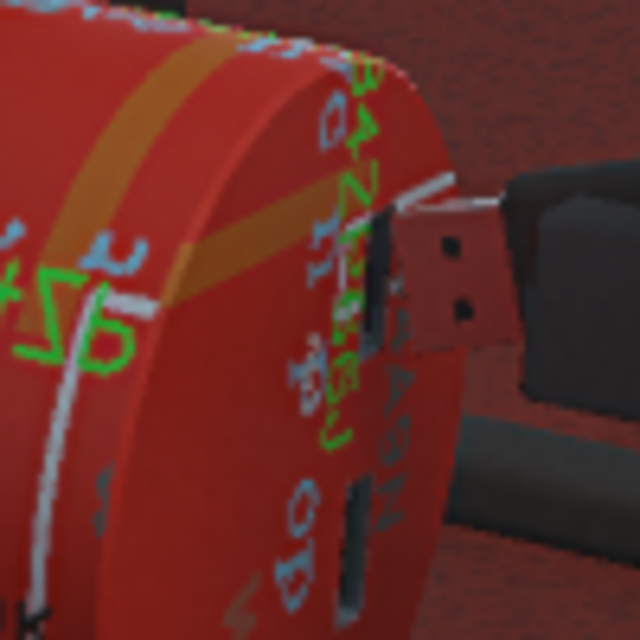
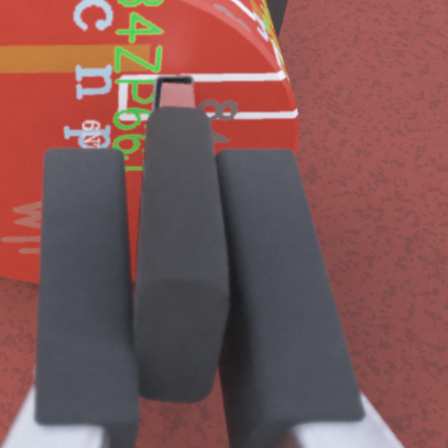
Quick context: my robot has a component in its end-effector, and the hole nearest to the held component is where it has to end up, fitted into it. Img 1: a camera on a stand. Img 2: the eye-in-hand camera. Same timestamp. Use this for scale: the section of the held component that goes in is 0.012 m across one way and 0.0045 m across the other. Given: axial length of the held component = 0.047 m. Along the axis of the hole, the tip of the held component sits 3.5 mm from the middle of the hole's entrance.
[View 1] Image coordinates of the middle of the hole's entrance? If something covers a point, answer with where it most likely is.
(376, 282)
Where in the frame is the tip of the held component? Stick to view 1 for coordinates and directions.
(413, 280)
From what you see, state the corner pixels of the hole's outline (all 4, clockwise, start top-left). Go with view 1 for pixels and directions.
(369, 218), (394, 205), (382, 347), (357, 360)
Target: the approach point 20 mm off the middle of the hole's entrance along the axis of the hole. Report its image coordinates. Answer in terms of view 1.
(592, 327)
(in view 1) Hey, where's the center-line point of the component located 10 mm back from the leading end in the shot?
(514, 269)
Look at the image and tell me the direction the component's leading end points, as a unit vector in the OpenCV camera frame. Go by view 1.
[-0.82, 0.14, 0.55]
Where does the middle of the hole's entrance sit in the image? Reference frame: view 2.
(170, 110)
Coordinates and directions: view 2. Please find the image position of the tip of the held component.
(173, 121)
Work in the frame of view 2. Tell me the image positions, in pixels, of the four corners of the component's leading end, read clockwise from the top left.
(161, 81), (193, 84), (184, 159), (154, 156)
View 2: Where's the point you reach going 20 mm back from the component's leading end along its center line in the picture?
(174, 192)
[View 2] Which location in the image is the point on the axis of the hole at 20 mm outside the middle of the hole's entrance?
(183, 212)
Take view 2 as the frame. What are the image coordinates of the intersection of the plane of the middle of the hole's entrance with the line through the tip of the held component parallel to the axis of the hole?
(171, 105)
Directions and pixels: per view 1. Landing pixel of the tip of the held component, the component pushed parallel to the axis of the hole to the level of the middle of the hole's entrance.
(377, 272)
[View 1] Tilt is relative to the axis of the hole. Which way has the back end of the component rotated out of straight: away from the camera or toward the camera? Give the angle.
Toward the camera, 11°
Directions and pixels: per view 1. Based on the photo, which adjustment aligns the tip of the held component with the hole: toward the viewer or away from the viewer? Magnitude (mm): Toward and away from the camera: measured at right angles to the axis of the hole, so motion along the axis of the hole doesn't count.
0 mm
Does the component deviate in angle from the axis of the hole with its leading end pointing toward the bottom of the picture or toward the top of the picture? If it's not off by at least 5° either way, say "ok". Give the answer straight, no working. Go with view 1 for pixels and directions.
down
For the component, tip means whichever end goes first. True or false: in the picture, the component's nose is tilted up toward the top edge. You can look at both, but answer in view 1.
False
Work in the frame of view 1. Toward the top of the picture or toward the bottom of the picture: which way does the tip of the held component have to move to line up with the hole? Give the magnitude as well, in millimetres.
1 mm down
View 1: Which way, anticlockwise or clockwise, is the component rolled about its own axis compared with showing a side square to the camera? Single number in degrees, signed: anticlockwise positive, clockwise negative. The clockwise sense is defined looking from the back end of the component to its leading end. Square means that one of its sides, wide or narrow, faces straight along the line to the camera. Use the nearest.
8
